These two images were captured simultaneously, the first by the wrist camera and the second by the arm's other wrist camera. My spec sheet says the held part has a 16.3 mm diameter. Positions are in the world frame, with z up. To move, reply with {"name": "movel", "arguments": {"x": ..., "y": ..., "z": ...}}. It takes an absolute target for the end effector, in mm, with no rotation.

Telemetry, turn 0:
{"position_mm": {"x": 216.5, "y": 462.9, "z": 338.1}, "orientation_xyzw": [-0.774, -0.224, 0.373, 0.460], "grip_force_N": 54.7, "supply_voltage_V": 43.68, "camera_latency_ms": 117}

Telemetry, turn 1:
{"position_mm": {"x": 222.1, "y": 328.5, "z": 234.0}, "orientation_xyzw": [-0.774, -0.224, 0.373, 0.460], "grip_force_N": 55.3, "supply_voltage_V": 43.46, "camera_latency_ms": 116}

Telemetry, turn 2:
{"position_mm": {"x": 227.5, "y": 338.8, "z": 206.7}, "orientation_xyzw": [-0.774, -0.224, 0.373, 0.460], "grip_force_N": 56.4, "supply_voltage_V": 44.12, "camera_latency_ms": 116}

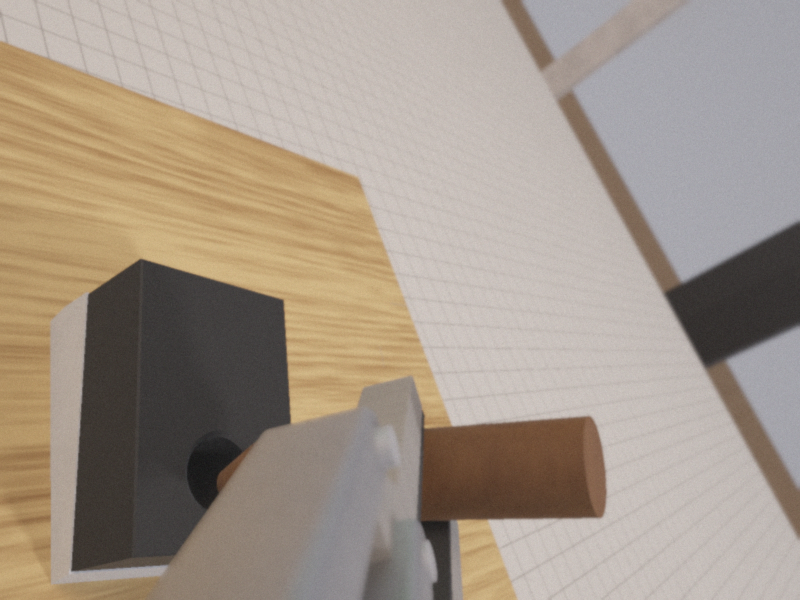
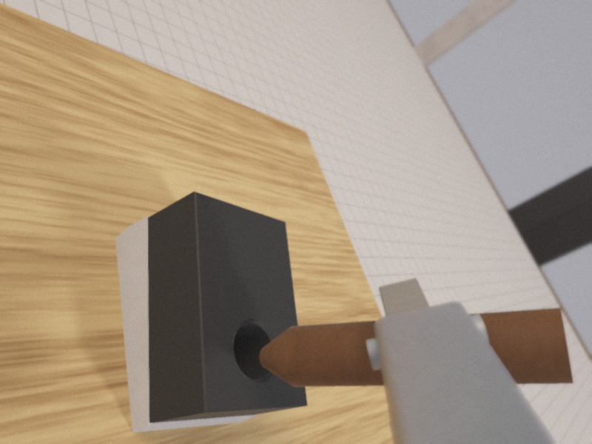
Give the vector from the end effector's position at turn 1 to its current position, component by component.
{"x": 5.4, "y": 10.3, "z": -27.3}
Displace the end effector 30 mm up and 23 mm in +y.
{"name": "movel", "arguments": {"x": 227.5, "y": 361.8, "z": 236.7}}
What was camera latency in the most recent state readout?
116 ms
